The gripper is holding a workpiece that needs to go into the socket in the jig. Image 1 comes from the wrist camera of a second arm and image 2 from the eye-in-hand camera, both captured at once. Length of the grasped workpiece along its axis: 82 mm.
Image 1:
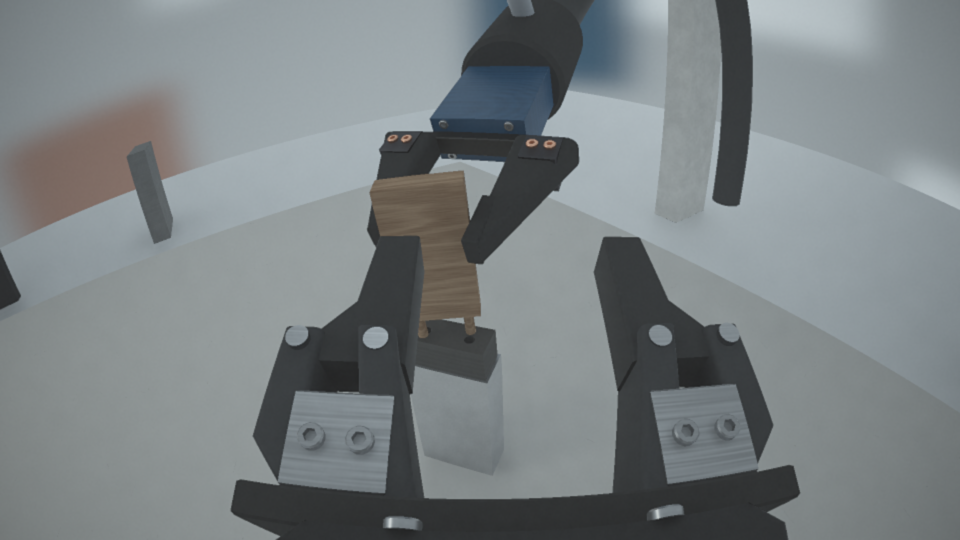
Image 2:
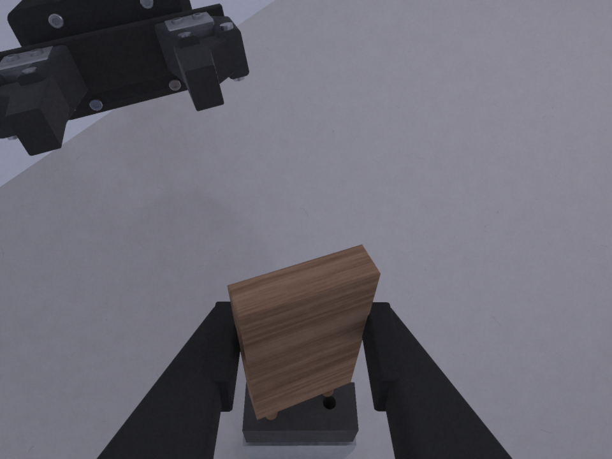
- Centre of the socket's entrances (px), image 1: (447, 335)
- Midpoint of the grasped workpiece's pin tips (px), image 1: (447, 333)
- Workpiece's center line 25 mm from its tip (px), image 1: (439, 295)
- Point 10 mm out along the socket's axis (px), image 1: (444, 319)
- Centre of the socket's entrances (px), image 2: (299, 402)
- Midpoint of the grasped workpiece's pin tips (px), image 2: (299, 402)
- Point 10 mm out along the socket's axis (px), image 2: (300, 394)
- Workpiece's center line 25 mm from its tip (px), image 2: (300, 375)
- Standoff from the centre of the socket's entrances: 0.1 cm
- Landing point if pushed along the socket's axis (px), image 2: (299, 402)
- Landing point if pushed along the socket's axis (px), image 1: (447, 335)
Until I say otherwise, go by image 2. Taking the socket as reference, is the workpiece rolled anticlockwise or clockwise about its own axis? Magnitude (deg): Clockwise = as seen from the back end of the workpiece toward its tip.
21° anticlockwise
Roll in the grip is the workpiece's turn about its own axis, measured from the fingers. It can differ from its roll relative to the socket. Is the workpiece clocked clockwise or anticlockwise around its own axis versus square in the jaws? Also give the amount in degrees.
21° anticlockwise
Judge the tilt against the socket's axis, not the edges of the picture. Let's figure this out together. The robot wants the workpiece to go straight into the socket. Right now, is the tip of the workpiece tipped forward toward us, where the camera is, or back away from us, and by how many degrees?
Forward toward us, 3 degrees.
